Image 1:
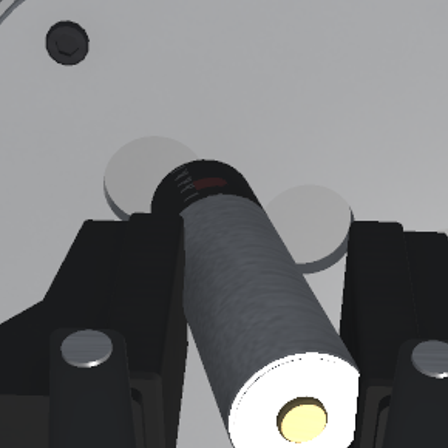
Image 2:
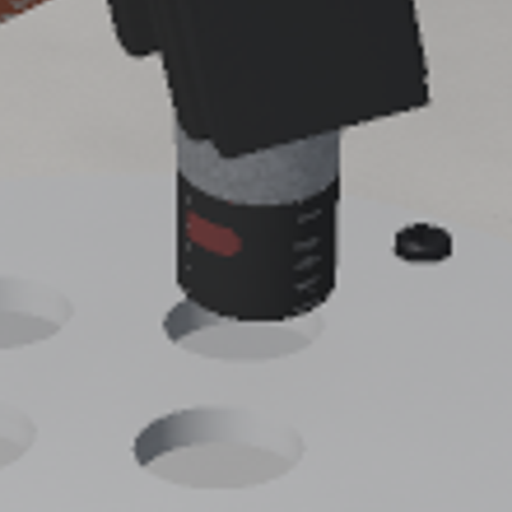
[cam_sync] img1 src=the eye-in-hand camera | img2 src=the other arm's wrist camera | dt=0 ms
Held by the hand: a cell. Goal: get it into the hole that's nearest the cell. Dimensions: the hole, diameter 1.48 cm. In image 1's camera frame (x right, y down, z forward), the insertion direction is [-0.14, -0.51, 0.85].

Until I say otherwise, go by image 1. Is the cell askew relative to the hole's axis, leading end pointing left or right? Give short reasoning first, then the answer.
Leading end at (202, 207)
50 mm back along its center line: (300, 415)
If it were straight, that would be at (230, 422)
The difference has a component of 70.5 px right
At about 10.47 px/mm, that's 70.5 / 10.47 = 6.7 mm
Its rear end leans asin(6.7 / 50) = 8° that way, so its leading end points left
Answer: Left
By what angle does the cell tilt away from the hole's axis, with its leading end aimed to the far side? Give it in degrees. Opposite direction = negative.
0
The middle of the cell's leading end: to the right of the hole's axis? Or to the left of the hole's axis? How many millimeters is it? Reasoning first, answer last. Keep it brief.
Leading end at (202, 207), hole at (155, 185)
Gap along the axis ≈ 7.5 mm
Pushed straight in, it lands at (199, 186)
Its miss has a component of 43.3 px right
Scale that way ≈ 7.04 px/mm
Offset = 43.3 / 7.04 = 6.2 mm
Answer: 6.2 mm right
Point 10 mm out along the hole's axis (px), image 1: (156, 214)
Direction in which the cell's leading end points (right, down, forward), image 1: [-0.28, -0.50, 0.82]
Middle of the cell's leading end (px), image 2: (256, 279)
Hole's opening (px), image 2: (243, 323)
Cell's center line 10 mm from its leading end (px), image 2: (257, 183)
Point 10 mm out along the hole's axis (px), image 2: (241, 224)
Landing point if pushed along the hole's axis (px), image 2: (257, 354)
